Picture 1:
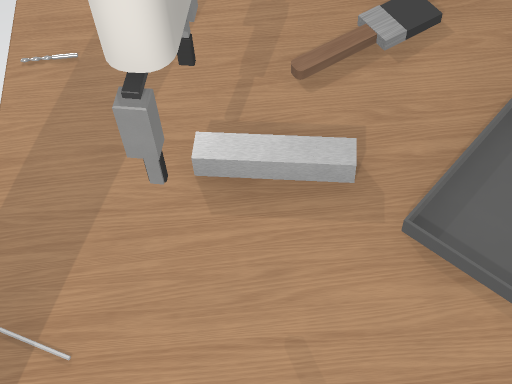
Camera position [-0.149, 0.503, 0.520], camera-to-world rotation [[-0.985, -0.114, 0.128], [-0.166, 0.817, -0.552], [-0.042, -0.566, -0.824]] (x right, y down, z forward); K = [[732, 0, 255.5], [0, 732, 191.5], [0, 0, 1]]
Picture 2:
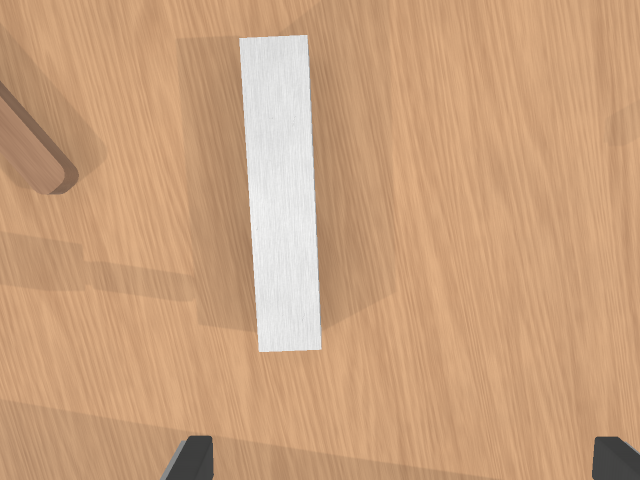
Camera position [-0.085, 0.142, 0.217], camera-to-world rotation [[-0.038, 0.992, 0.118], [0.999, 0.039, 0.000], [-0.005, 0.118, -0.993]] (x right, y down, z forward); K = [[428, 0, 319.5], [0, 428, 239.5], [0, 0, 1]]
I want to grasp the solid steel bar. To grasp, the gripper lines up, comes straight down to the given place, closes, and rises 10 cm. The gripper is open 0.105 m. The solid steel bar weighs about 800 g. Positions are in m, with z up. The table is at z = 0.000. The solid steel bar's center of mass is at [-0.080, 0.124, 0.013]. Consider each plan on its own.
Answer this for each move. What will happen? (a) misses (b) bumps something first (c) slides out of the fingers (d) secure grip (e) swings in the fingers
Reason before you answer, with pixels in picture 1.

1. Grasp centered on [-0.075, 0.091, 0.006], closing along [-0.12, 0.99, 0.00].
Open fingertips: [273, 178] and [277, 87]
Their height above the table: 0.006 m
Way in: clear.
The fingers overlap it by 0.019 m from their tips.
Width at the pads: 0.028 m
Once gripped, the pads press on it head-on.
Weight: about 800 g
Center of mass: [274, 157], 0.001 m horizontally from the middle of where it's gripped
The pads can hold that.
Answer: d

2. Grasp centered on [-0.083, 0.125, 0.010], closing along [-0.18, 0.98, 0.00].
Open fingertips: [276, 113] and [280, 210]
Their height above the table: 0.010 m
Way in: clear.
The fingers overlap it by 0.015 m from their tips.
Width at the pads: 0.029 m
Once gripped, the pads press on it about 5° from head-on.
Weight: about 800 g
Center of mass: [274, 157], 0.003 m horizontally from the middle of where it's gripped
The pads can hold that.
Answer: d

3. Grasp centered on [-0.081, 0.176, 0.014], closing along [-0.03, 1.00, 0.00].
Open fingertips: [257, 260] and [274, 155]
Their height above the table: 0.014 m
Way in: a finger hits the solid steel bar at [268, 141].
Answer: b

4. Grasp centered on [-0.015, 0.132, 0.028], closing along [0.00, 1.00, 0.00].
Open fingertips: [184, 195] and [210, 99]
Their height above the table: 0.028 m
Way in: clear.
Between the pads: nothing. They close 0.003 m short of it.
Answer: a

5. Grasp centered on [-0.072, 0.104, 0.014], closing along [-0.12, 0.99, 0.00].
Open fingertips: [266, 186] and [271, 92]
Their height above the table: 0.014 m
Way in: clear.
The fingers overlap it by 0.011 m from their tips.
Width at the pads: 0.029 m
Once gripped, the pads press on it head-on.
Weight: about 800 g
Center of mass: [274, 157], 0.006 m horizontally from the middle of where it's gripped
The pads can hold that.
Answer: d

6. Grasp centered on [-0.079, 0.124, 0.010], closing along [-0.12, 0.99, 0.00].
Open fingertips: [272, 209] and [276, 113]
Their height above the table: 0.010 m
Way in: clear.
The fingers overlap it by 0.016 m from their tips.
Width at the pads: 0.029 m
Once gripped, the pads press on it head-on.
Weight: about 800 g
Center of mass: [274, 157], 0.001 m horizontally from the middle of where it's gripped
The pads can hold that.
Answer: d

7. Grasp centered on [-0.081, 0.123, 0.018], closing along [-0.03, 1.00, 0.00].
Open fingertips: [267, 202] and [282, 106]
Their height above the table: 0.018 m
Way in: clear.
The fingers overlap it by 0.008 m from their tips.
Width at the pads: 0.029 m
Once gripped, the pads press on it head-on.
Weight: about 800 g
Center of mass: [274, 157], 0.001 m horizontally from the middle of where it's gripped
The pads can hold that.
Answer: d
